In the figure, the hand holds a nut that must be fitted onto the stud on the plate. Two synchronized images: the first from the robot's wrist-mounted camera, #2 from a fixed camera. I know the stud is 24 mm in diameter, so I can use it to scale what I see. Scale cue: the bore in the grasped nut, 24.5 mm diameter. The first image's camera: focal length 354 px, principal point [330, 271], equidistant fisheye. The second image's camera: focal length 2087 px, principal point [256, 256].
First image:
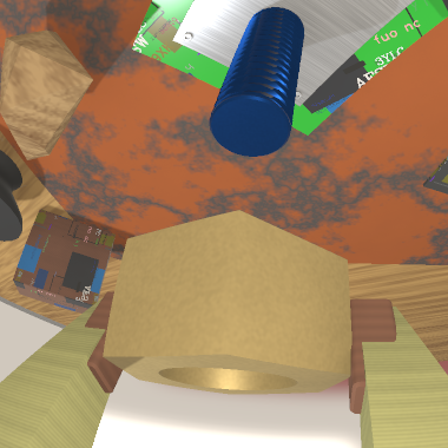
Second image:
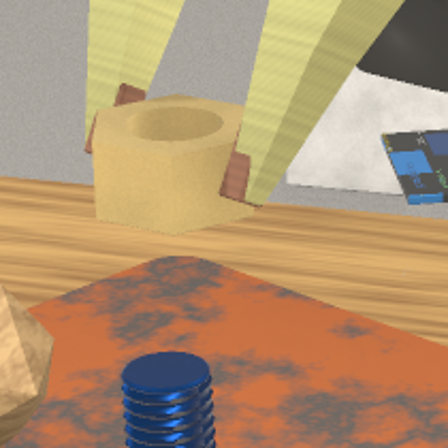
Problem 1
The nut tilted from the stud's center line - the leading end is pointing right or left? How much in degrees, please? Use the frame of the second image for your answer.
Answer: left, 1°

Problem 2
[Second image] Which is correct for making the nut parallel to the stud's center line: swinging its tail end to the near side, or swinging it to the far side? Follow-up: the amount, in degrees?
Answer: far side, 1°

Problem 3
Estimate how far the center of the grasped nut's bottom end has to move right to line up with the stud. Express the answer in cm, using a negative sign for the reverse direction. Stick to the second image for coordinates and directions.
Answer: -0.6

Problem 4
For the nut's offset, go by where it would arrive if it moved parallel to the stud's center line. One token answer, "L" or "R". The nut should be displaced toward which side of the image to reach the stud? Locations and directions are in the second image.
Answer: L

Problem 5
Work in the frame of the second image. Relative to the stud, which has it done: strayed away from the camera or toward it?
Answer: toward

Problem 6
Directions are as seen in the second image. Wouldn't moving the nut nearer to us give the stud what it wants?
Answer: No
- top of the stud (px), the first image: [249, 129]
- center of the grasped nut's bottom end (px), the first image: [235, 275]
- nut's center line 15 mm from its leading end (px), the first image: [229, 351]
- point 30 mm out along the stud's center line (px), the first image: [230, 217]
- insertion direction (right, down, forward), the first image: [0.01, -0.90, 0.44]
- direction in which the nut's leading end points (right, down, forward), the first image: [-0.03, -0.90, 0.44]
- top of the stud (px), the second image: [165, 369]
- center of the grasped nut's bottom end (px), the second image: [176, 201]
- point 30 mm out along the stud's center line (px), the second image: [158, 261]
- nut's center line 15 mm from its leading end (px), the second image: [174, 144]
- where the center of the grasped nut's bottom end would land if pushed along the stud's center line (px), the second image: [187, 369]
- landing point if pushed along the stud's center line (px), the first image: [262, 119]

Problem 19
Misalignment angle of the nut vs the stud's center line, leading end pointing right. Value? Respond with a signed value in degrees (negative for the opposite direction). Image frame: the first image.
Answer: -2

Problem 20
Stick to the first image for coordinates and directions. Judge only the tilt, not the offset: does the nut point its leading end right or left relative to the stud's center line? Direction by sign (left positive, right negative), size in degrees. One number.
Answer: 2
